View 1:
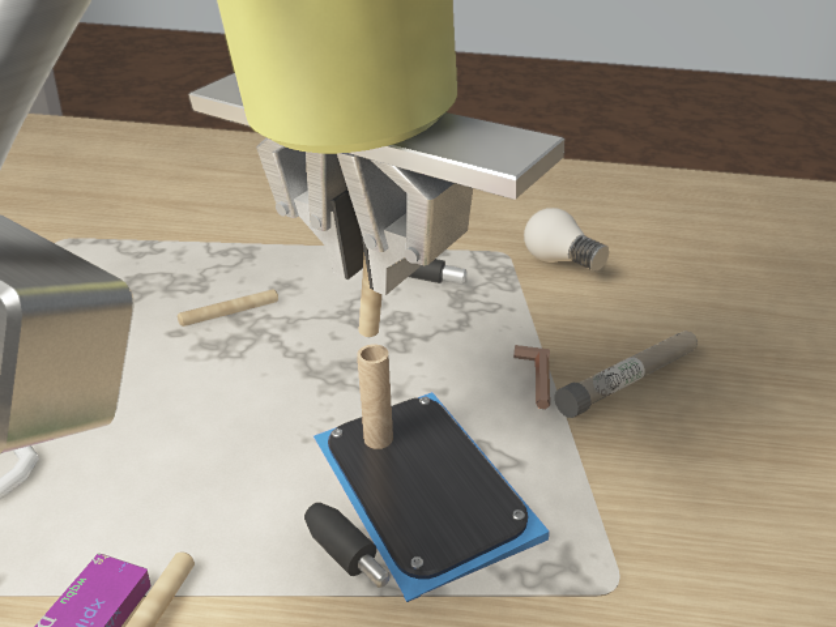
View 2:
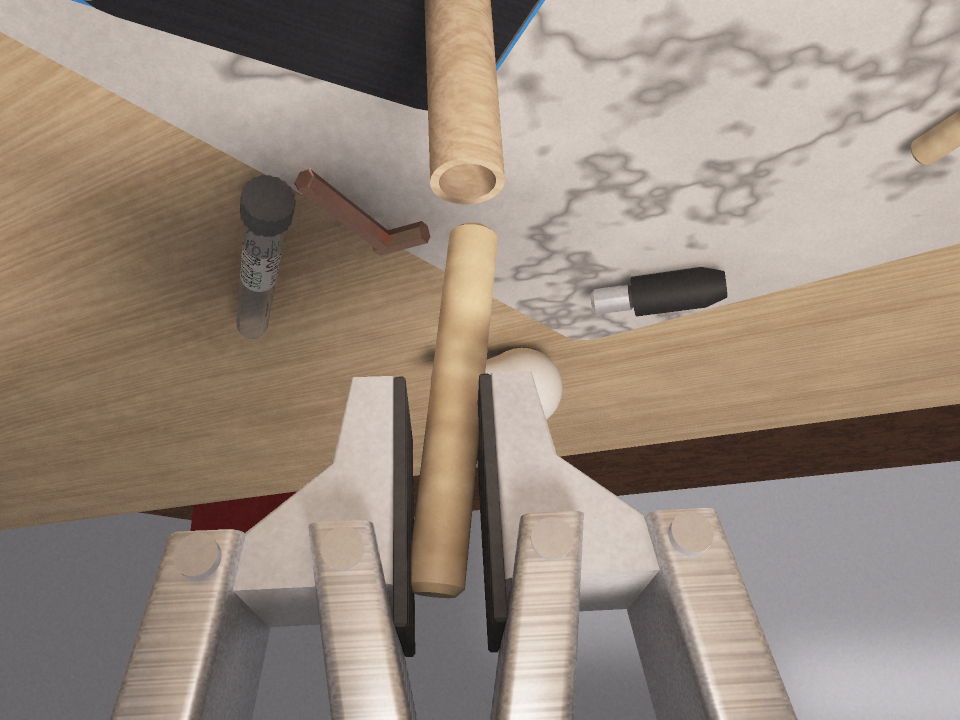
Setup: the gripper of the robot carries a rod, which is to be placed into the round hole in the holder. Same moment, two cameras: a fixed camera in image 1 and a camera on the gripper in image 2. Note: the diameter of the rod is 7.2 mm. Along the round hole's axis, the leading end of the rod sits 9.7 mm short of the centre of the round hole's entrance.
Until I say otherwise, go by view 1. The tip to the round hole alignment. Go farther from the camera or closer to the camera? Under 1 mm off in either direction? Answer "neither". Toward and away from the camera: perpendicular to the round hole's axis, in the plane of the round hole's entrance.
neither

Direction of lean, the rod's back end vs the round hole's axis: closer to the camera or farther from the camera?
Closer

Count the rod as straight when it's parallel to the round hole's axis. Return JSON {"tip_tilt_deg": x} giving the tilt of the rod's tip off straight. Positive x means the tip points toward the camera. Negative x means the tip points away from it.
{"tip_tilt_deg": -5}

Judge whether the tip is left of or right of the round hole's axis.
Left

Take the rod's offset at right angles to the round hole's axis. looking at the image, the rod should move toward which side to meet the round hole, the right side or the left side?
the right side
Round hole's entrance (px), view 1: [372, 353]
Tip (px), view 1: [368, 332]
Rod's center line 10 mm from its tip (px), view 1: [370, 310]
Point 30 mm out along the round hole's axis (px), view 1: [367, 283]
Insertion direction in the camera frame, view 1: [0.02, 0.83, 0.55]
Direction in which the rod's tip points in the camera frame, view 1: [-0.10, 0.79, 0.61]
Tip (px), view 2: [474, 232]
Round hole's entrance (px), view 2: [467, 182]
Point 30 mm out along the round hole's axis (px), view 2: [477, 359]
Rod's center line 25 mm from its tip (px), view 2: [457, 389]
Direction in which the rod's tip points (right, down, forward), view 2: [0.09, -0.91, 0.40]
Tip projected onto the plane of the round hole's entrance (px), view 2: [471, 178]
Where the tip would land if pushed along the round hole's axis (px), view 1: [370, 354]

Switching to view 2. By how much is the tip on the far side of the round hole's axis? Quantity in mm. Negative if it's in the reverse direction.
-0.8

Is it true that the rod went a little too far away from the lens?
No
